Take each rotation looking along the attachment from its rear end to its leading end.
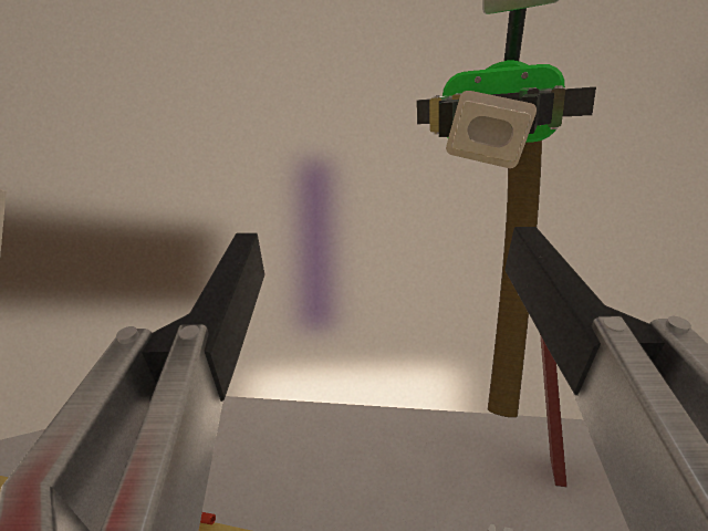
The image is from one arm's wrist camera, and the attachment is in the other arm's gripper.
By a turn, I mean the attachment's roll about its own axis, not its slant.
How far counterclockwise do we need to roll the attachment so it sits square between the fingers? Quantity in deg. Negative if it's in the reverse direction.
-15
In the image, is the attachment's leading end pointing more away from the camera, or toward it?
Toward
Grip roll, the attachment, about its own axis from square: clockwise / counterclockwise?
Counterclockwise
